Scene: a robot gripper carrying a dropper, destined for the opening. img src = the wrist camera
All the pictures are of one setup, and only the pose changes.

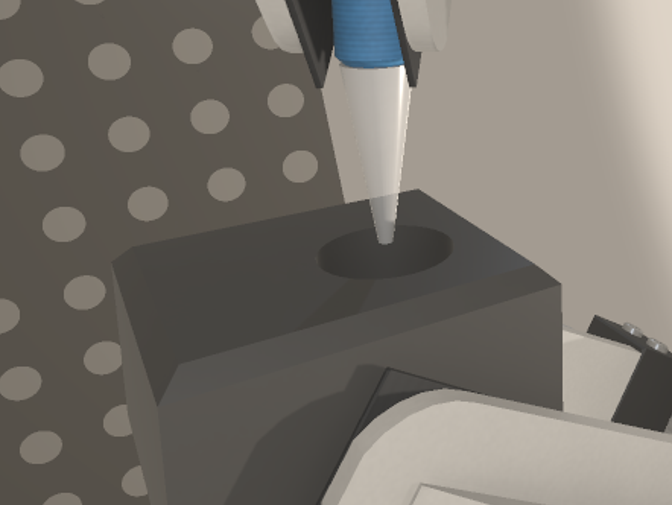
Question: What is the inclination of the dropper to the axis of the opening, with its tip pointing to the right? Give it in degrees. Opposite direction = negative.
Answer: 0.0

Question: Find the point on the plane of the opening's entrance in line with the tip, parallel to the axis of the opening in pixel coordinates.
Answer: (386, 250)

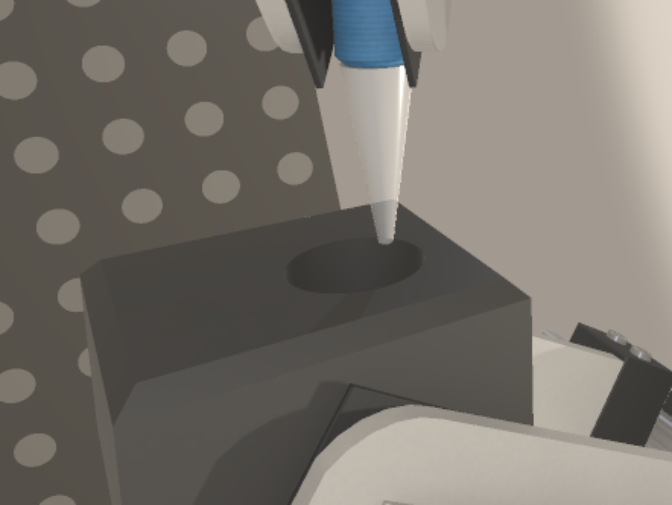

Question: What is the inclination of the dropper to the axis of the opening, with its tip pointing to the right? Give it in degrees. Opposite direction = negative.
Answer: 0.1

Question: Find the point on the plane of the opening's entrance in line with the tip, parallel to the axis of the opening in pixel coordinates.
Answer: (386, 259)

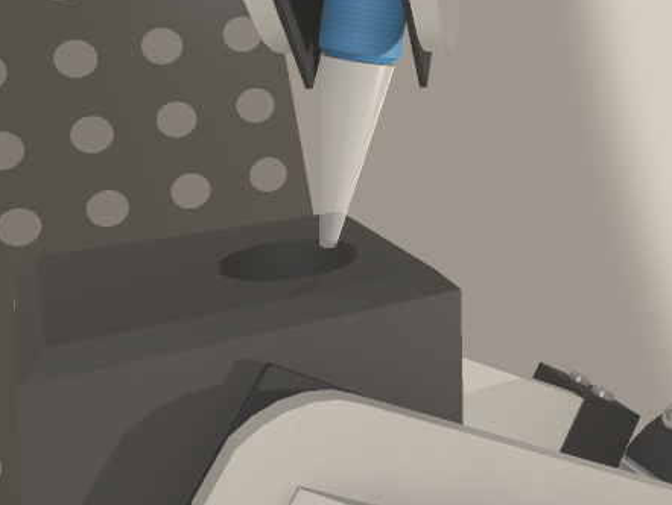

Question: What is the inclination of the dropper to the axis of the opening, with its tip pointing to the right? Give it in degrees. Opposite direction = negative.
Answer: -10.1

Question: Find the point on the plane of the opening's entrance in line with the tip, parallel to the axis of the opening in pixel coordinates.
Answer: (328, 267)

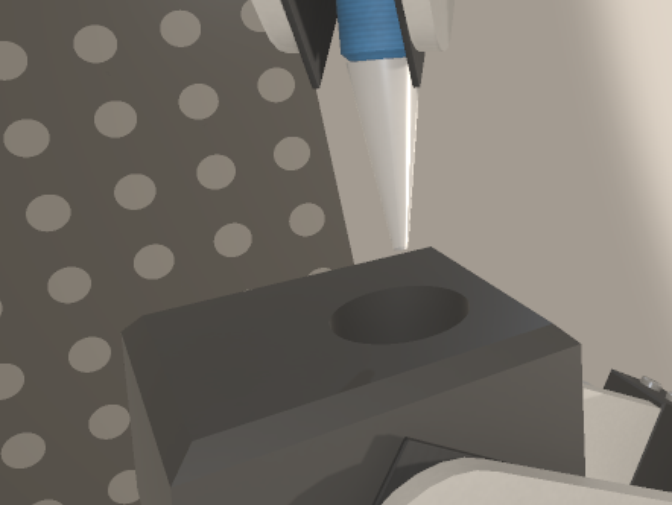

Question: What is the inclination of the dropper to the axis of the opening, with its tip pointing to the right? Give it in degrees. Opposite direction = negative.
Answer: 1.7

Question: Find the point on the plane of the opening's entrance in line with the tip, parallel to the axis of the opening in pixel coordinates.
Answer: (404, 318)

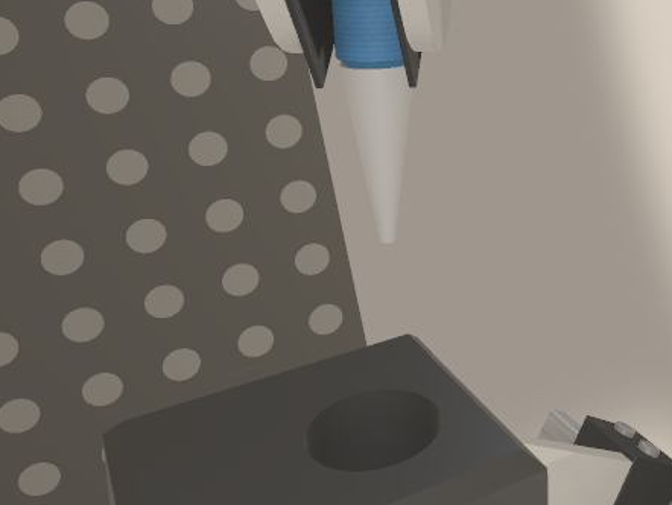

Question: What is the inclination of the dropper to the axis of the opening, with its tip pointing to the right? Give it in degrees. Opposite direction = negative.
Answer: 0.4

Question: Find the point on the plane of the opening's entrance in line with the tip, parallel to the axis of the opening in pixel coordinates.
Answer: (395, 412)

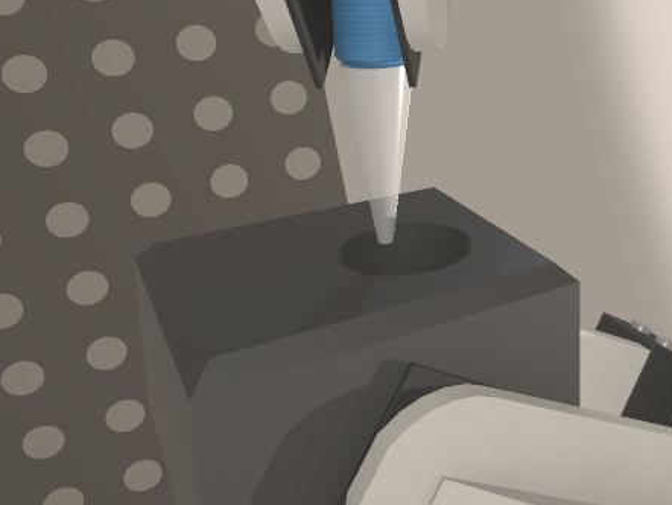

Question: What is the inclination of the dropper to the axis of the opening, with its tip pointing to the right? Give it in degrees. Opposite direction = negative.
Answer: 0.2

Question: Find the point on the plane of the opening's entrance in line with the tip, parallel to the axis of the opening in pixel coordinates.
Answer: (386, 252)
